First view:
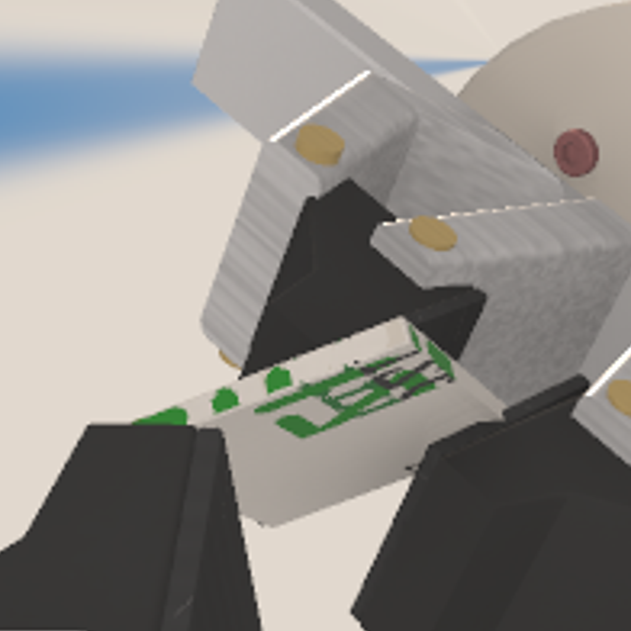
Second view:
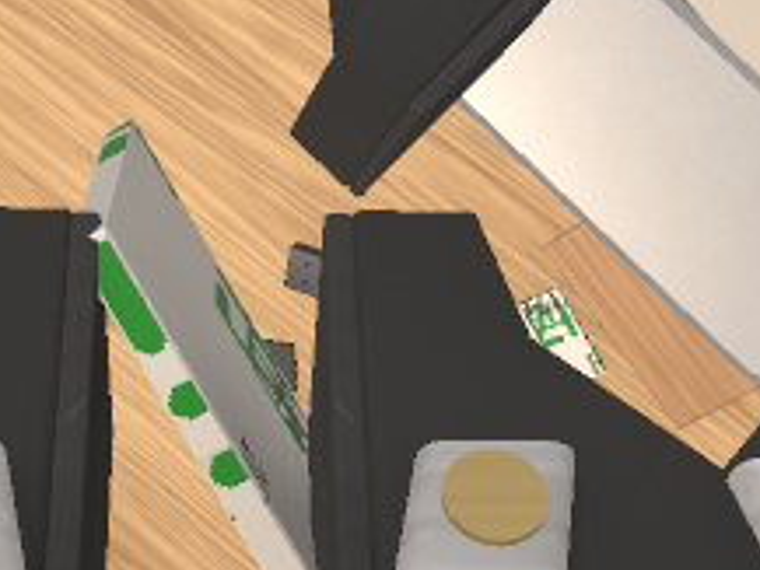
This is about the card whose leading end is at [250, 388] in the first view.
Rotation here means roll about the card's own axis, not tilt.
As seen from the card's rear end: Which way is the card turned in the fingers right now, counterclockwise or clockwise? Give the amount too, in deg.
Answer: 30 degrees counterclockwise
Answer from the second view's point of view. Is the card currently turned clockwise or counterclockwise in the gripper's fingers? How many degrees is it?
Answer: 30 degrees counterclockwise
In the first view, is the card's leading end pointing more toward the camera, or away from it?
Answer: Toward
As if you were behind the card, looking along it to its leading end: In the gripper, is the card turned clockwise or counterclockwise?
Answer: Counterclockwise
